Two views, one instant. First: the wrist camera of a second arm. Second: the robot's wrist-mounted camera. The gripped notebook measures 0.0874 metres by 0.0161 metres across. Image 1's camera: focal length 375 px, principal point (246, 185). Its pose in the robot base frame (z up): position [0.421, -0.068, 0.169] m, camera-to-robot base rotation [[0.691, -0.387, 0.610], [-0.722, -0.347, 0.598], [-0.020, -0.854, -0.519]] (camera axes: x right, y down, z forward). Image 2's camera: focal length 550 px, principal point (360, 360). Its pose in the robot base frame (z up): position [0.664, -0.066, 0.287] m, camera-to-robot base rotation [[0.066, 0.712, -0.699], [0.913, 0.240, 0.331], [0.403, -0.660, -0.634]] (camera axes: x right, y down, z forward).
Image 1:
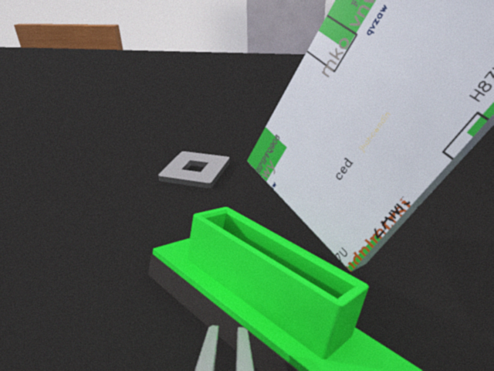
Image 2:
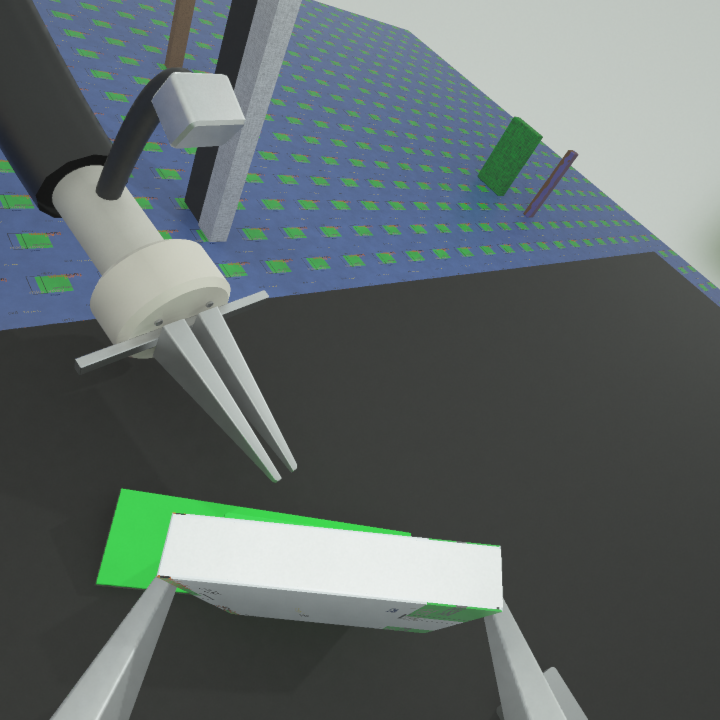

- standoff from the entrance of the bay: 16.7 mm
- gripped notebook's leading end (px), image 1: (302, 209)
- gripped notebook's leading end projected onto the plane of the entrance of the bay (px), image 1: (295, 235)
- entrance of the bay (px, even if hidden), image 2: (318, 554)
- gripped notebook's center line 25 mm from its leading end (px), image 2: (330, 598)
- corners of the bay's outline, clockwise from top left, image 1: (204, 216), (226, 210), (356, 283), (337, 296)
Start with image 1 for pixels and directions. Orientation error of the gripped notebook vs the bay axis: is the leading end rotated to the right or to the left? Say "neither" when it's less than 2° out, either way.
left
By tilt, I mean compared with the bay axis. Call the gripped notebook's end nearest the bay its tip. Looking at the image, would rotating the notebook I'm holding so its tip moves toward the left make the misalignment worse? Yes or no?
Yes
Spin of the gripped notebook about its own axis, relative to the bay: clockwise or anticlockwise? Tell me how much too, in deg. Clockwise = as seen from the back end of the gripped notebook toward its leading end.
2° clockwise
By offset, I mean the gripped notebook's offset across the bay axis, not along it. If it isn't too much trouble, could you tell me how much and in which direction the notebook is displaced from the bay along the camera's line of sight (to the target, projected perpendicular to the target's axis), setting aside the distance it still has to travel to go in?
21.1 mm away from the camera
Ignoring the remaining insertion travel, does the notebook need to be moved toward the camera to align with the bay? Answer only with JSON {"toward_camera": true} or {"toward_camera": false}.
{"toward_camera": true}
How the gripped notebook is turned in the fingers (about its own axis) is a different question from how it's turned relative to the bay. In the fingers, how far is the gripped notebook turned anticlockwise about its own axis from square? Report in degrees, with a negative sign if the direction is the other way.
-2
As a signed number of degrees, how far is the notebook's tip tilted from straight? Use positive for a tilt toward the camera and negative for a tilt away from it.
-11°
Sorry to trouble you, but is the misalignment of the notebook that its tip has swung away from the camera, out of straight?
Yes
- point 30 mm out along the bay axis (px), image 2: (341, 546)
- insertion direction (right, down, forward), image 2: [-0.40, 0.42, 0.81]
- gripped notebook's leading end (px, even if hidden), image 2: (329, 604)
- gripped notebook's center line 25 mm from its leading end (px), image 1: (325, 175)
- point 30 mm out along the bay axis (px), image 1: (284, 194)
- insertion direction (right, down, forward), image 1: [-0.18, 0.93, 0.32]
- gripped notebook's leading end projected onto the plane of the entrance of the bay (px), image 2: (317, 606)
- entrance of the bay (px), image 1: (272, 246)
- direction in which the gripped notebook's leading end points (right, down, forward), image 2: [-0.05, 0.48, 0.88]
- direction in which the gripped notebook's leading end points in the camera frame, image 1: [-0.43, 0.75, 0.51]
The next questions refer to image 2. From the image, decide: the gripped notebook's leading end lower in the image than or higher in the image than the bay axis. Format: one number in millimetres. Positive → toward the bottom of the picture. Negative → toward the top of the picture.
22.8
